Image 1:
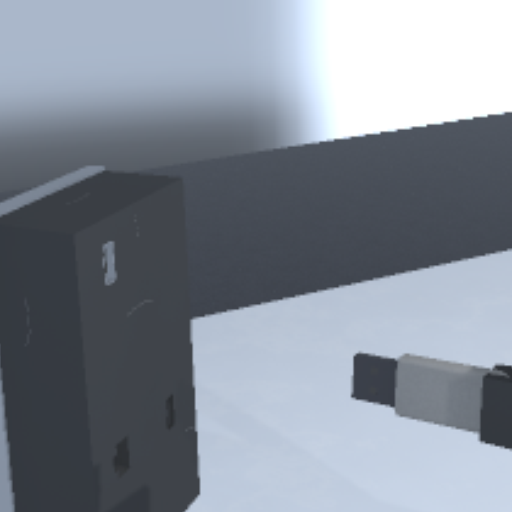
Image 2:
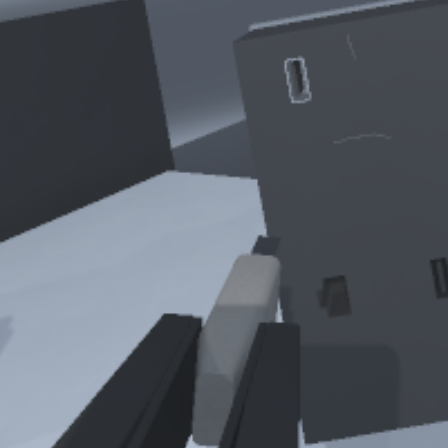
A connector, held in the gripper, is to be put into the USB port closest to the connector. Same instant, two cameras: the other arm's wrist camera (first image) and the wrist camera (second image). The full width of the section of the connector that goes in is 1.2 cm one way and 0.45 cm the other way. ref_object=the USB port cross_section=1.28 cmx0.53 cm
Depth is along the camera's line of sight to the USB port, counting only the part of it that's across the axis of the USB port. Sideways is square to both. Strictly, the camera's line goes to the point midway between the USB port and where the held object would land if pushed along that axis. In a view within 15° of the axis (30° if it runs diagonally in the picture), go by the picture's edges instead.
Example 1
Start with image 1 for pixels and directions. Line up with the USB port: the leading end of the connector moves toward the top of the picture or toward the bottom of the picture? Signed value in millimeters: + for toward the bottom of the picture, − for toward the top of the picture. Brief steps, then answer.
Tip at [355, 375], USB port at [109, 263]
Gap along the axis ≈ 78.3 mm
Pushed straight in, it lands at [114, 327]
Its miss has a component of 62.2 px toward the bottom of the picture
Scale that way ≈ 3.17 px/mm
Offset = 62.2 / 3.17 = 19.6 mm
So: -19.6
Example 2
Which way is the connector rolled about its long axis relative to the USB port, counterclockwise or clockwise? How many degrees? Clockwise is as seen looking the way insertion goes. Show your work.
Across its tip, its midline runs from [353, 396] to [356, 353]
Matched to the USB port, that would run from [355, 395] to [354, 354]
So it's rolled about 15° clockwise
So: clockwise, 15°
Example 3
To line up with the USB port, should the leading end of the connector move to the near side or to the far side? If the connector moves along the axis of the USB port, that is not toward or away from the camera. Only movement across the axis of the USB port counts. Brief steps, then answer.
Image 1: tip at [355, 375], USB port at [109, 263]
Image 2: tip at [267, 266], USB port at [297, 80]
Let g be the gap along the axis, d the offset away from image 1's camera, and s the offset downward in image 1
s ≈ 19.6 mm
In image 1 it looks 71.4 mm out along the axis: 0.85 g + 0.52 d - 0.02 s = 71.4
In image 2 it looks 15.4 mm across the axis (right is positive): 0.95 d + 0.32 s = 15.4
Solving: g = 78.6 mm, d = 9.6 mm
So: near side
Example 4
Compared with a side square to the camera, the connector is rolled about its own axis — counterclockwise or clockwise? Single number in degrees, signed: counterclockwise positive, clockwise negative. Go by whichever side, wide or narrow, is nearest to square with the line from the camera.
13
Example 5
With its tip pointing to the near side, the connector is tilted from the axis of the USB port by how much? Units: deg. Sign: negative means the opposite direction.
0
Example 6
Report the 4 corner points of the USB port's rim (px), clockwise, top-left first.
[103, 246], [112, 241], [114, 279], [106, 285]
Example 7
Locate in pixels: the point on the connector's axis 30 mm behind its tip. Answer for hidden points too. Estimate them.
[470, 398]
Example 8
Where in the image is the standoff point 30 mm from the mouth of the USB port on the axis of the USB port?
[193, 276]
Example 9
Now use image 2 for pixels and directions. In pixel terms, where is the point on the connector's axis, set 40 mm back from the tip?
[217, 398]
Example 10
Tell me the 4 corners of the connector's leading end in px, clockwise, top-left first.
[258, 234], [281, 236], [276, 297], [253, 295]
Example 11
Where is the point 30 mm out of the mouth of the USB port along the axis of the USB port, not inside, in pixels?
[283, 102]
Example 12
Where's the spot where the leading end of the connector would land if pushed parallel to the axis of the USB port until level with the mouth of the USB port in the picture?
[311, 149]
